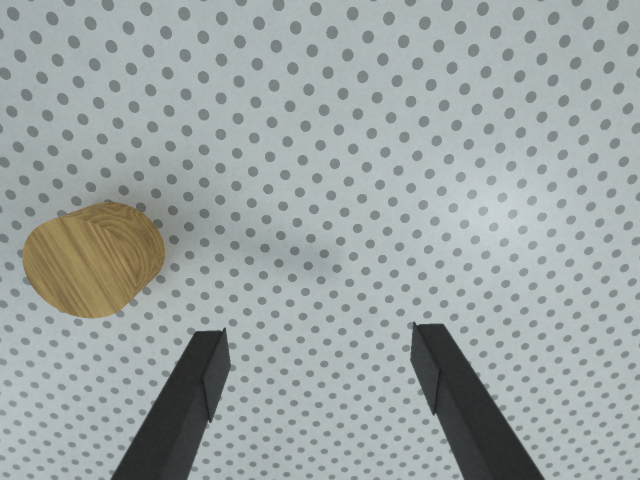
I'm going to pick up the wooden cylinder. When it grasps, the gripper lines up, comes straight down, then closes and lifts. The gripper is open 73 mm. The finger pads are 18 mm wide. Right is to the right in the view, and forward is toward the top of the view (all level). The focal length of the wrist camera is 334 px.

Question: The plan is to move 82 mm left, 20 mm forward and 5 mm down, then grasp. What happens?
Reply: The fingers miss it, and close on air.

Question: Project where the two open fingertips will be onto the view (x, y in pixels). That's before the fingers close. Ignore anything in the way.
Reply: [16, 299] and [204, 293]
